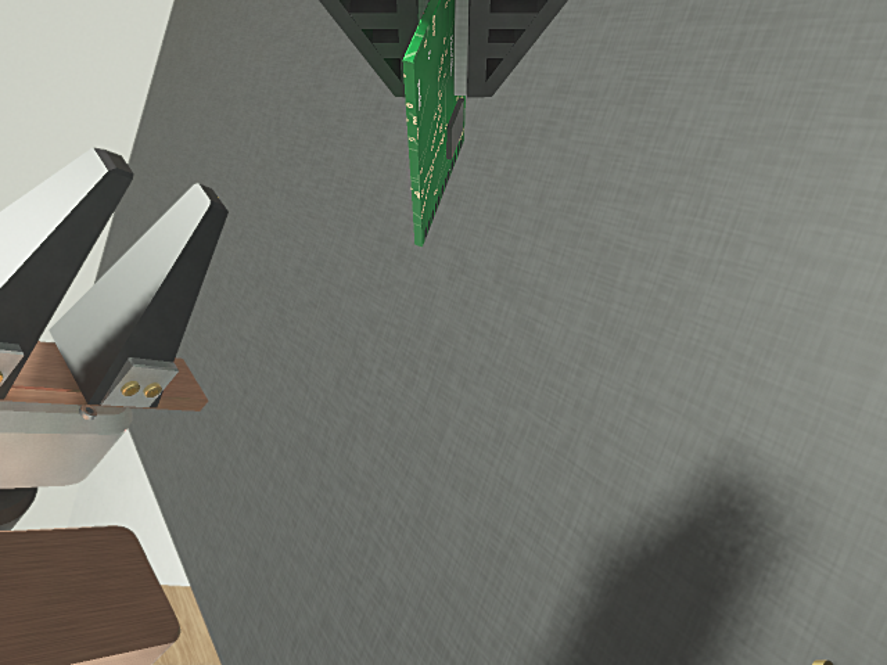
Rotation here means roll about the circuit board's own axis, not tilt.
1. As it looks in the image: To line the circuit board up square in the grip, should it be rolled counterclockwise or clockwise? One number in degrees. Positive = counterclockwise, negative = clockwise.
+19
